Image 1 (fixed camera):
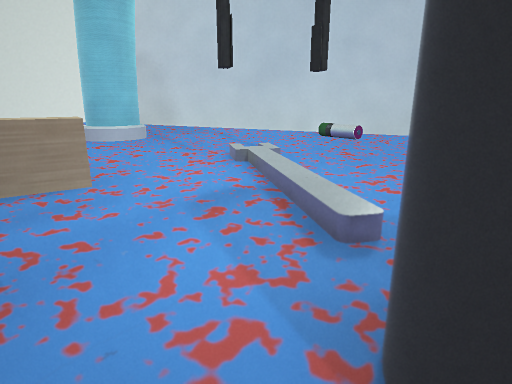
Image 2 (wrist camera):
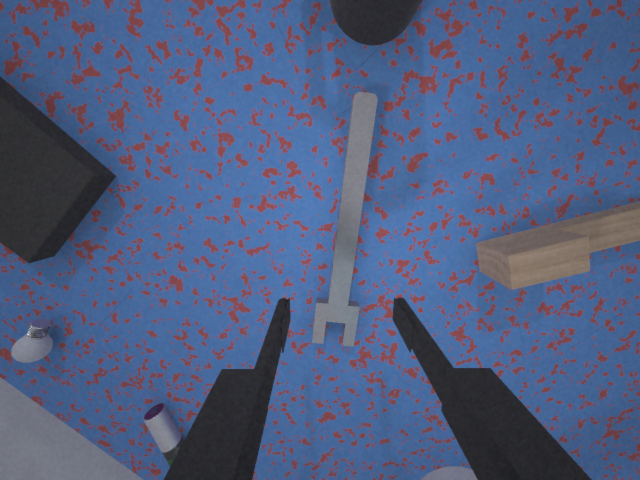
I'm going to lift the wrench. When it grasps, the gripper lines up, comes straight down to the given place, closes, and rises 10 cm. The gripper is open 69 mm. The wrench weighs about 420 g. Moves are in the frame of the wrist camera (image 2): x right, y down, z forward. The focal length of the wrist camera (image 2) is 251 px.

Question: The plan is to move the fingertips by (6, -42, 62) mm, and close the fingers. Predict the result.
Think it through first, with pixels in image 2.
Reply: Open fingertips: (305, 244) and (380, 243)
Their height above the table: 6 mm
Way in: clear.
The fingers overlap it by 5 mm from their tips.
Width at the pads: 19 mm
Once gripped, the pads press on it about 5° from head-on.
Weight: about 420 g
Center of mass: (345, 243), 1 mm horizontally from the middle of where it's gripped
The pads can hold that.
Answer: It's held firmly, and lifts cleanly.

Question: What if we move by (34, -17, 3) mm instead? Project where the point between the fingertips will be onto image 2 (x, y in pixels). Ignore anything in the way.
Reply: (391, 282)

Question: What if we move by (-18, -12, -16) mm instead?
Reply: (313, 296)

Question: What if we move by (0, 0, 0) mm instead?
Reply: (341, 308)

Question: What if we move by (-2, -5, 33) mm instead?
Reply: (335, 290)
